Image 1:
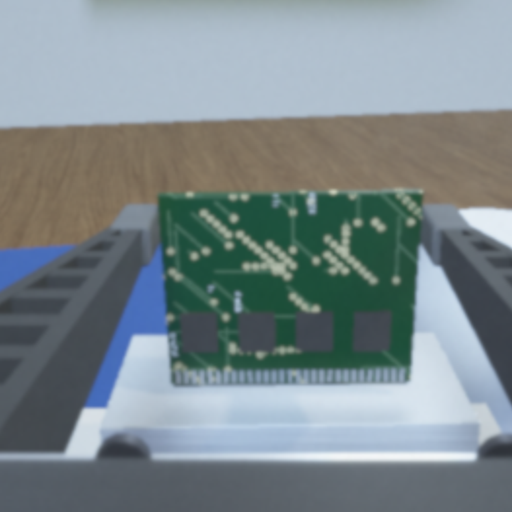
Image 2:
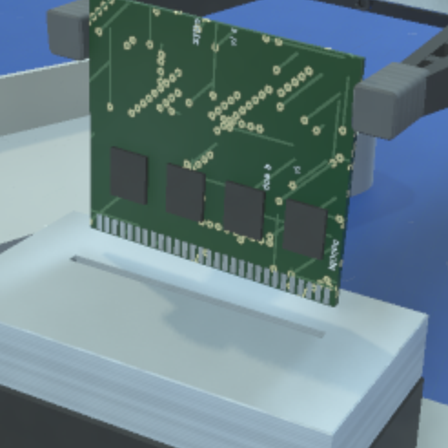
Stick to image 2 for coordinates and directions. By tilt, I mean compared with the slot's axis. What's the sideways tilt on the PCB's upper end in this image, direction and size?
Right, 3.1°

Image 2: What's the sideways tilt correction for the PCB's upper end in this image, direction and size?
Left, 3.1°

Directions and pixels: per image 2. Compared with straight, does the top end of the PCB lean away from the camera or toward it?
away

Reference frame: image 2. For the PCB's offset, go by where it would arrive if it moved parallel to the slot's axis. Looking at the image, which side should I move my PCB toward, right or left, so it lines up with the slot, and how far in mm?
Left, 3.5 mm

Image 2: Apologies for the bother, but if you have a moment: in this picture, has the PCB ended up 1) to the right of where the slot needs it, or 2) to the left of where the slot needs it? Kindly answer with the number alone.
1

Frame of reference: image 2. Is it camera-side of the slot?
No.

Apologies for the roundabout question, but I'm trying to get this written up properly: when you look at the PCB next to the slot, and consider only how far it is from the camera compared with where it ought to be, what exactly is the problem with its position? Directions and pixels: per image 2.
It's too far from the camera

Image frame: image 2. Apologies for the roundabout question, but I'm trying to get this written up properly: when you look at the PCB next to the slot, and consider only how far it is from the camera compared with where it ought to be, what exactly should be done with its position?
Move it closer to the camera
